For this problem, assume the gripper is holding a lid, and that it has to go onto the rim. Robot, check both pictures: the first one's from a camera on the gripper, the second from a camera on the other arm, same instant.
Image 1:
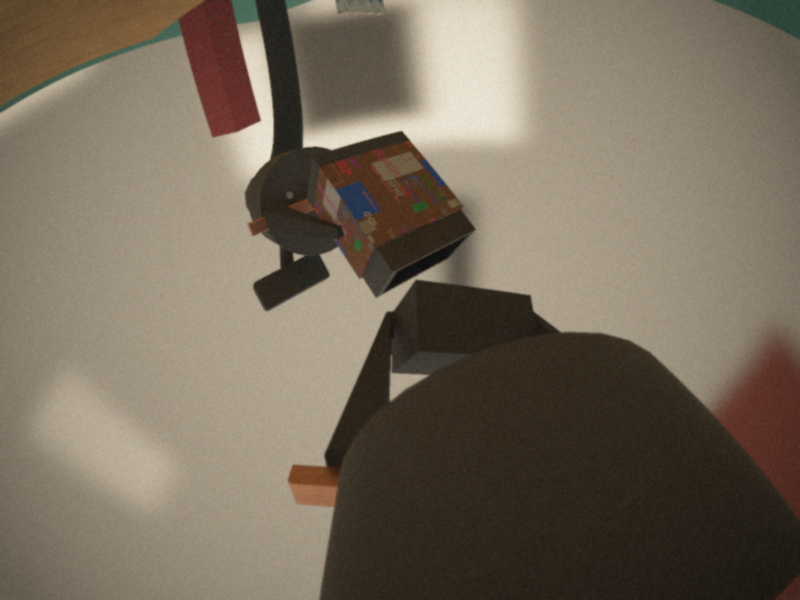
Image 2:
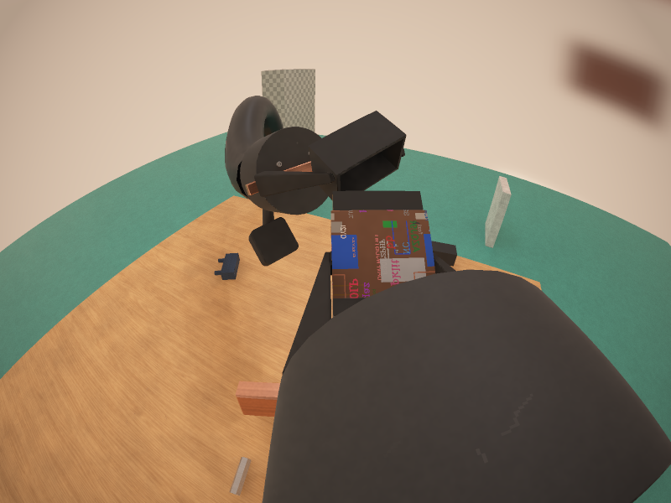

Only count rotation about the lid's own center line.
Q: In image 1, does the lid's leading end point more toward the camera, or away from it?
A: Away
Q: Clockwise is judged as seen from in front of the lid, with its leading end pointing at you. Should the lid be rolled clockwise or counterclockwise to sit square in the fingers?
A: Clockwise
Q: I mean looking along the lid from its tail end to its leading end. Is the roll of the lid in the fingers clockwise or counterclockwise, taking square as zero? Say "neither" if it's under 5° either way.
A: Clockwise
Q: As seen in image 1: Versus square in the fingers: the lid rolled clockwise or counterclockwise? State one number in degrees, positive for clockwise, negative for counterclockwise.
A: 17
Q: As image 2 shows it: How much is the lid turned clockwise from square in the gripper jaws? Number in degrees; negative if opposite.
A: -17
